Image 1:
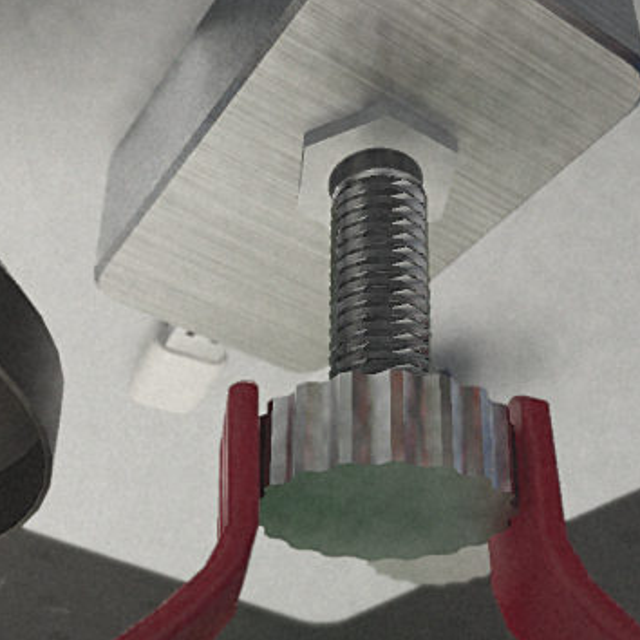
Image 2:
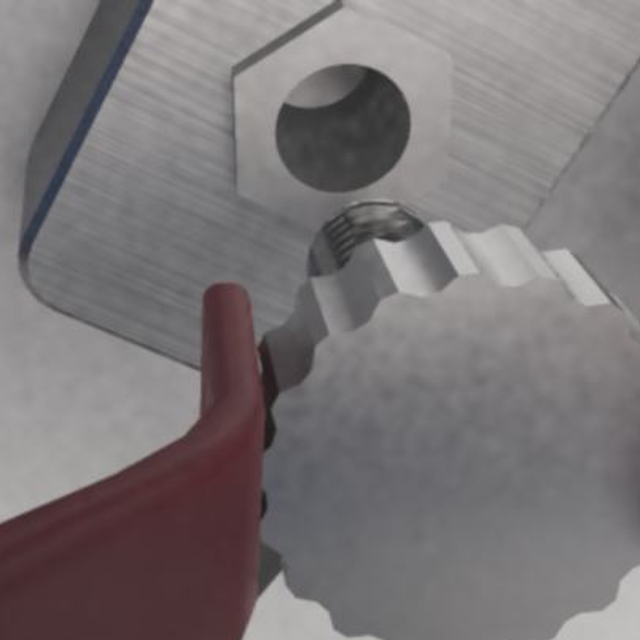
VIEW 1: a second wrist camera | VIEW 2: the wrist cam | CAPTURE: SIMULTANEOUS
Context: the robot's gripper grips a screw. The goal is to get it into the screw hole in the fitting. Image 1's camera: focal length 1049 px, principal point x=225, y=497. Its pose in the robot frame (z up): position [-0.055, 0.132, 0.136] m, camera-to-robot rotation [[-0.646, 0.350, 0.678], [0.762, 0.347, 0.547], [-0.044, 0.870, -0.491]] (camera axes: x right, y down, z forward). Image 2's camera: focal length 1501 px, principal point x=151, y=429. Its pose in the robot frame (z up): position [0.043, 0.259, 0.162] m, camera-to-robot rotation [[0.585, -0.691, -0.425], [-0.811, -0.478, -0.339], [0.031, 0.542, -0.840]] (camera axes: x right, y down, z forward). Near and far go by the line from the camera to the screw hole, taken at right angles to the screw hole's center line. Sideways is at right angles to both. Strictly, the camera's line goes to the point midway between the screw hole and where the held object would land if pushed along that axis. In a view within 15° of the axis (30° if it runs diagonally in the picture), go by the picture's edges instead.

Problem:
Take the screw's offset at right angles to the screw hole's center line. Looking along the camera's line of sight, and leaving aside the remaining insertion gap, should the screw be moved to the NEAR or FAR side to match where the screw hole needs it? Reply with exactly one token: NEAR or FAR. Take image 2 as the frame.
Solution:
NEAR
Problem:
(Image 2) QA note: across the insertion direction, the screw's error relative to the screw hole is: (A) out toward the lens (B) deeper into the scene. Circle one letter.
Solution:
B
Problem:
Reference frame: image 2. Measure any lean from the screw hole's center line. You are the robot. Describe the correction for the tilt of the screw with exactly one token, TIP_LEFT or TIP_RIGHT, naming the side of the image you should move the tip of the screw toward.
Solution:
TIP_RIGHT
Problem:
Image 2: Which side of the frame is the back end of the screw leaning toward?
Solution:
Right
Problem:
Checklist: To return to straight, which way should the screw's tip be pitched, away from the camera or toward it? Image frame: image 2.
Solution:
The tip should be pitched 6° toward the camera.
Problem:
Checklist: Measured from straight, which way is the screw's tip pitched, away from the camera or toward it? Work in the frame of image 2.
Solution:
The tip is pitched 6° away from the camera.
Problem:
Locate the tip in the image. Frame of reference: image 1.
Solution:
x=378, y=198
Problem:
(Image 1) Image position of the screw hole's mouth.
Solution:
x=375, y=184
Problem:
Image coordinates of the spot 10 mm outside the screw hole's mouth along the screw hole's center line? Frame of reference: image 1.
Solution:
x=377, y=239
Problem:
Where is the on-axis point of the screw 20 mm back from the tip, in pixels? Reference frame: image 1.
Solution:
x=380, y=337
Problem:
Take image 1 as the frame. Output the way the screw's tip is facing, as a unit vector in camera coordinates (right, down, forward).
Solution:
[0.05, -0.92, 0.39]
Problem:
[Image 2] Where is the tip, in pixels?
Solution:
x=370, y=259
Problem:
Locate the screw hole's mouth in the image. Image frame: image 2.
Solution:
x=342, y=129
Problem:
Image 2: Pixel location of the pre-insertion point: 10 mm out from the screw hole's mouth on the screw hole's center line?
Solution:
x=358, y=172
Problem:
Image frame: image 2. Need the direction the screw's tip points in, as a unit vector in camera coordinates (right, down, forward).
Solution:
[-0.03, -0.44, 0.90]
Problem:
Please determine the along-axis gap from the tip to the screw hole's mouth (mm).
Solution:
11
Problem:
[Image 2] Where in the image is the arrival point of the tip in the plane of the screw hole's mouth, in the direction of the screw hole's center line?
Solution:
x=353, y=209
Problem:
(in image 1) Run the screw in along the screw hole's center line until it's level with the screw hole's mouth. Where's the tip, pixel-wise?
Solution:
x=376, y=136
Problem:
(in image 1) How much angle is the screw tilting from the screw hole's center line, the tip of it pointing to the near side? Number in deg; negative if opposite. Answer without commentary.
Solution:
7
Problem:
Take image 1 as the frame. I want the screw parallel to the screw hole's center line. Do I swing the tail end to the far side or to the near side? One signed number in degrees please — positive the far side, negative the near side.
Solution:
-7
